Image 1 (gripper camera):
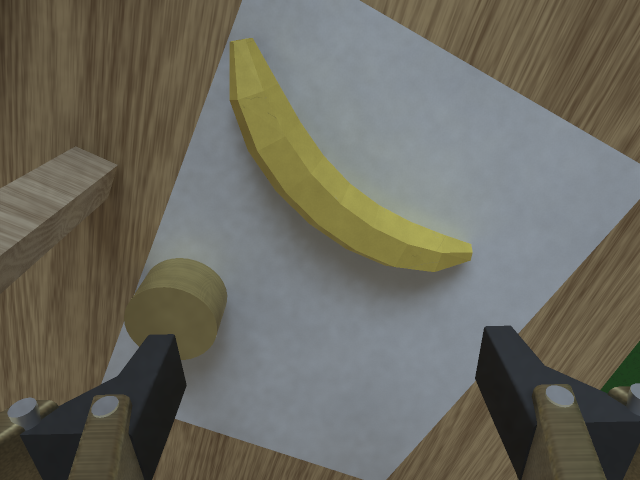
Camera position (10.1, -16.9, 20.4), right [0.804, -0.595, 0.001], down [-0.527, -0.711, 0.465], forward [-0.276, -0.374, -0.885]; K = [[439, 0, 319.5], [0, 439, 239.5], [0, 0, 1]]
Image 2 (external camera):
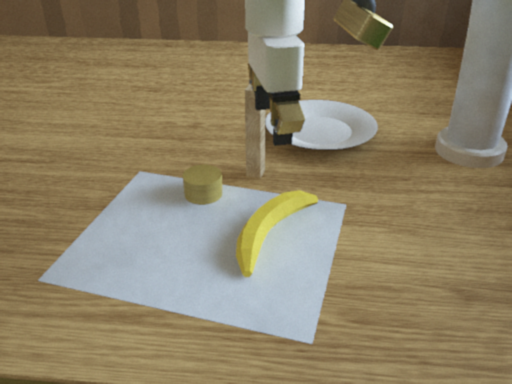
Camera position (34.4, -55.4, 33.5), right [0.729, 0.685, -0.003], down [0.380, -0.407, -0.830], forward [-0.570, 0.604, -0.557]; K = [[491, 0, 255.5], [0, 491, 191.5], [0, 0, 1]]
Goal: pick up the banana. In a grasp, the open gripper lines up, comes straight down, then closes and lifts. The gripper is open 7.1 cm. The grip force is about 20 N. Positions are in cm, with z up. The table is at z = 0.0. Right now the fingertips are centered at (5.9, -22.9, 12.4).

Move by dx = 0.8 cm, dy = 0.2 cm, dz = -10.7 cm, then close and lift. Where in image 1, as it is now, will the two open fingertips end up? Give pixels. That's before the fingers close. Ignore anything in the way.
(258, 181) and (417, 177)

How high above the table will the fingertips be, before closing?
1.7 cm

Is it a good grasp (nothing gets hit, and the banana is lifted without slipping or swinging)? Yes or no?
No

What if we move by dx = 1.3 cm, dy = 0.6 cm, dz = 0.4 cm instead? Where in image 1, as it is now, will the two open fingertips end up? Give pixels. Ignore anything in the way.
(198, 330) and (526, 321)

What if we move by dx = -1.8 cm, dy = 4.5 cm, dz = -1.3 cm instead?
(6, 241) and (303, 233)
